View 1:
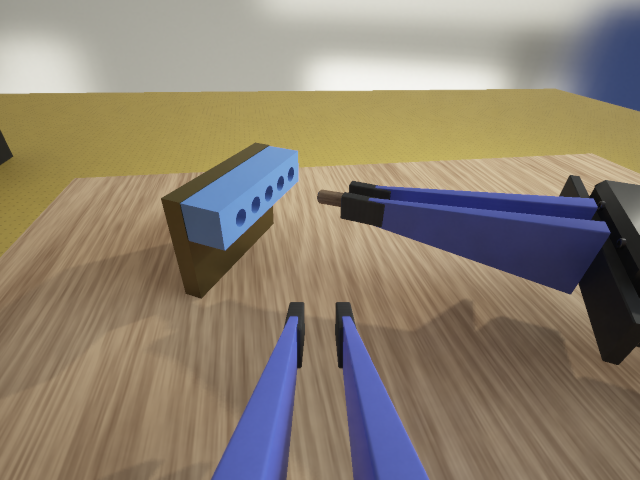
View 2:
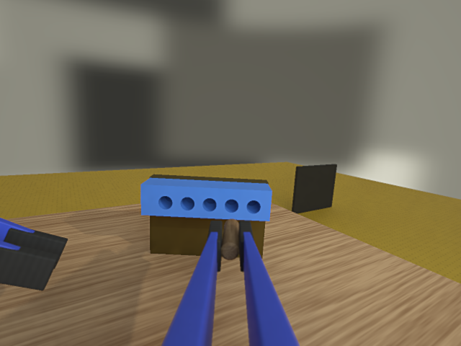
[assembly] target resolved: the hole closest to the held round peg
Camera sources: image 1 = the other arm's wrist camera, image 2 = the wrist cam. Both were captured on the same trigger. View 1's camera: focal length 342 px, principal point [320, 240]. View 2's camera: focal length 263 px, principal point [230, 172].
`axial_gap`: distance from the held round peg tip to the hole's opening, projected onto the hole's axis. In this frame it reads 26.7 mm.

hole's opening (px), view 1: [280, 183]
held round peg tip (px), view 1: [319, 196]
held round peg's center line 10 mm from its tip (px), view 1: [334, 198]
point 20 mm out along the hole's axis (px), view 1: [309, 189]
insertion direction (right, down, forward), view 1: [-0.93, -0.23, 0.28]
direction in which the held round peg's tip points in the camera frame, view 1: [-0.92, -0.20, 0.34]
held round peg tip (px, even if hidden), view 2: [231, 225]
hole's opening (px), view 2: [231, 206]
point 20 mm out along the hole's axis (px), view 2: [231, 215]
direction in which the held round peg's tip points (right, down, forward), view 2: [0.03, -0.13, 0.99]
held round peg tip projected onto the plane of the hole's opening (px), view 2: [231, 210]
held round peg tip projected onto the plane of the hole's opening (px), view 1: [280, 188]
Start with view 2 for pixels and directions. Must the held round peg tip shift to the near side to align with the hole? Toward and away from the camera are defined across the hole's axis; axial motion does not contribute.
yes
